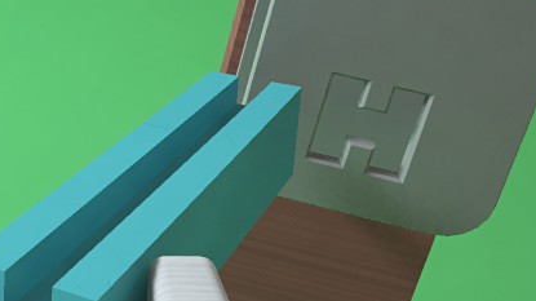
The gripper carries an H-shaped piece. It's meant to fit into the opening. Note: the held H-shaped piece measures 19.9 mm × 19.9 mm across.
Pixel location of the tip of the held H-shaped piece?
[251, 122]

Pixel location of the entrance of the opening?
[367, 128]

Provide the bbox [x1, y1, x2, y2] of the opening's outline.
[308, 77, 429, 177]

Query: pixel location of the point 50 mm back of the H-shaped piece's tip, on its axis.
[161, 211]

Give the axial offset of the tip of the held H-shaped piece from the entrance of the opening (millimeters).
11.8 mm

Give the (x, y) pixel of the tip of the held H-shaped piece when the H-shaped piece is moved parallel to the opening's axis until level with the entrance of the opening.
[250, 101]

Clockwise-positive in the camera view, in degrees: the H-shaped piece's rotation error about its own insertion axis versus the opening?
-10°

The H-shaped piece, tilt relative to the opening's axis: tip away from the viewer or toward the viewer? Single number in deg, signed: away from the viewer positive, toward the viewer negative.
8

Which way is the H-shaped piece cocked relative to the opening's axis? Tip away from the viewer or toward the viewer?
away

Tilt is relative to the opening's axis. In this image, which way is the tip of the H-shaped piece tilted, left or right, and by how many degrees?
Right, 18 degrees

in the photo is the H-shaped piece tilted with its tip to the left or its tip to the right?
right

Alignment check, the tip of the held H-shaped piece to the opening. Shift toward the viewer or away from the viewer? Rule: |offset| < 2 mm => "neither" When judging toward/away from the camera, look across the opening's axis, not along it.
away

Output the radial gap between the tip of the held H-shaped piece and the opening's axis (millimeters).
26.5 mm
